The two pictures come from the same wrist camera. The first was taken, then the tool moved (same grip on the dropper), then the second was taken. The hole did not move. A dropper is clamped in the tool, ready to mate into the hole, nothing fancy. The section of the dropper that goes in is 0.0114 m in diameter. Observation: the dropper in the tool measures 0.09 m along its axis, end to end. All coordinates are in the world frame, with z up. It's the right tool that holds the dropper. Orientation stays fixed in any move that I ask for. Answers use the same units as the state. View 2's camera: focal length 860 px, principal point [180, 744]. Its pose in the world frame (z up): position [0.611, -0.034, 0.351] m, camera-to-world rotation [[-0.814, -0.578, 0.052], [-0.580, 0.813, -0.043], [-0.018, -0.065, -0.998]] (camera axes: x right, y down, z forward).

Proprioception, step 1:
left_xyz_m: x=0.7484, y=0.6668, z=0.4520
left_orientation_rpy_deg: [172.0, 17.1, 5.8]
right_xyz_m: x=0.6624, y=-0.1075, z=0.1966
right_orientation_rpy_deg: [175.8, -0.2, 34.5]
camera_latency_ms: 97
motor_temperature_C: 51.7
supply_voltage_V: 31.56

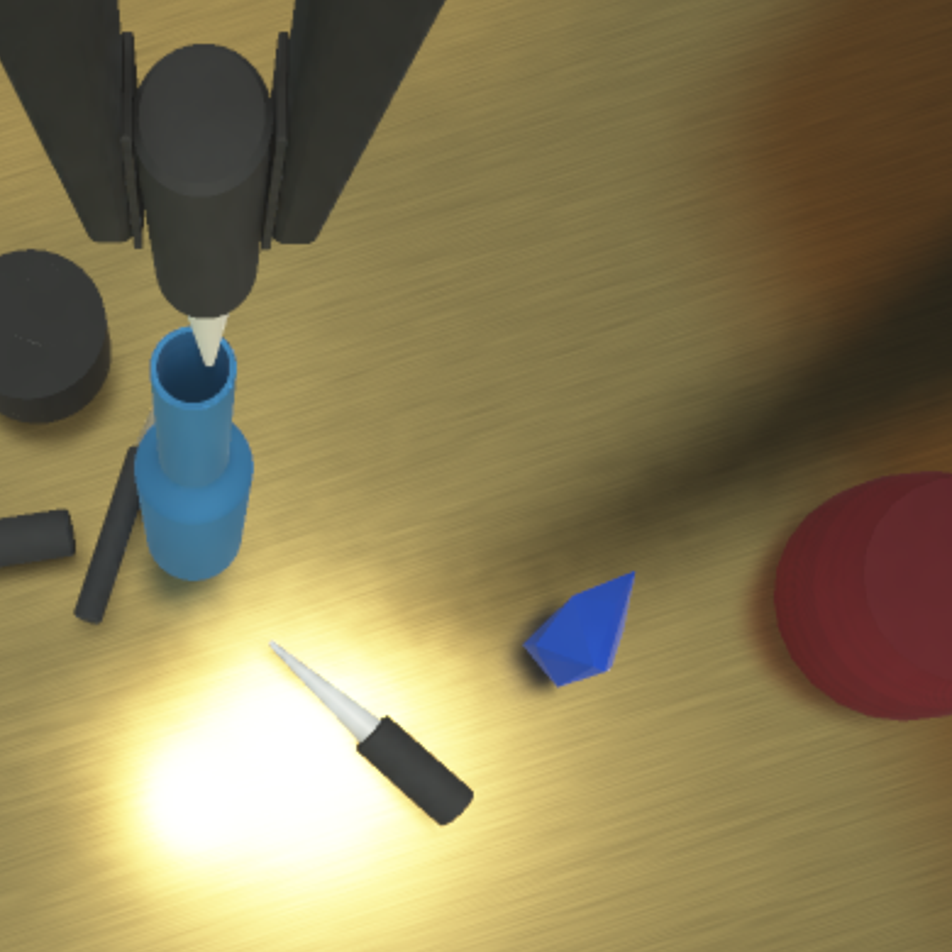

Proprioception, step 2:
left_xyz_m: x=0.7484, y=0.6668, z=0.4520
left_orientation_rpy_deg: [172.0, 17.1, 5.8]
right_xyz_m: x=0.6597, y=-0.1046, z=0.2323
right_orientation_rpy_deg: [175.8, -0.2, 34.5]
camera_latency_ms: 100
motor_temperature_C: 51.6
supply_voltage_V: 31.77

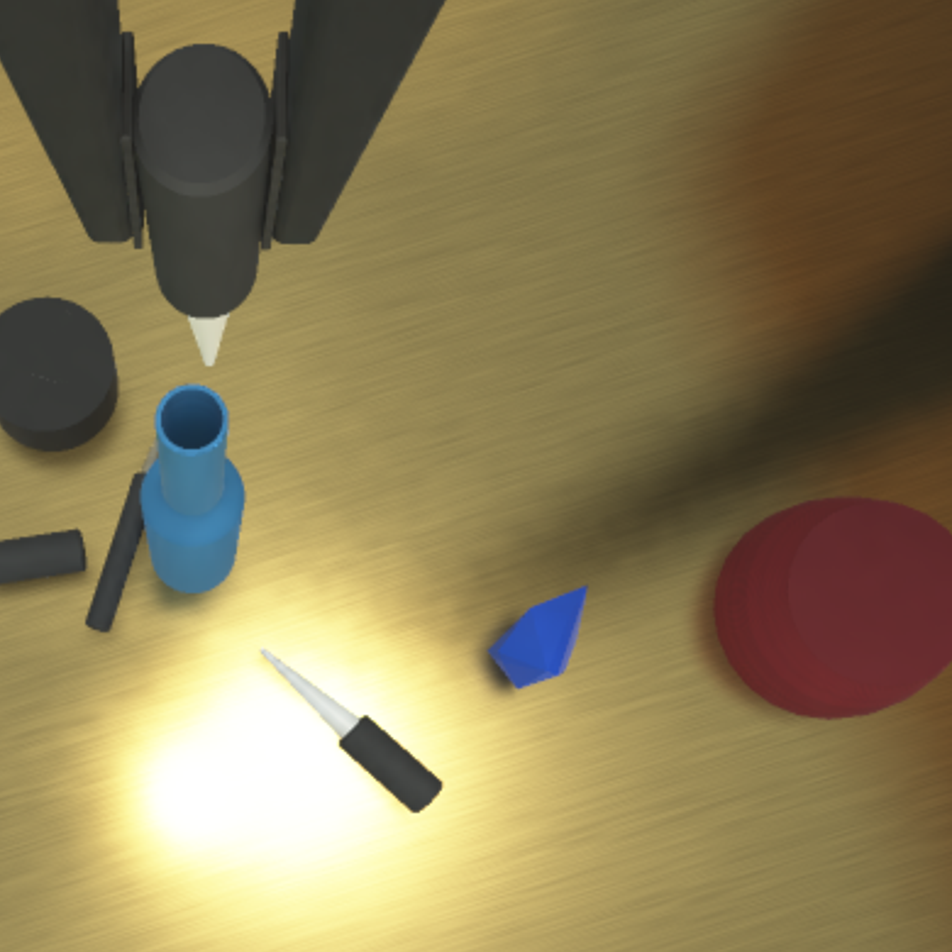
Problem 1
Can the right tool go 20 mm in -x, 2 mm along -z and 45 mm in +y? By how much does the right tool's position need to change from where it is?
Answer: x=-0.0200, y=0.0450, z=-0.0020
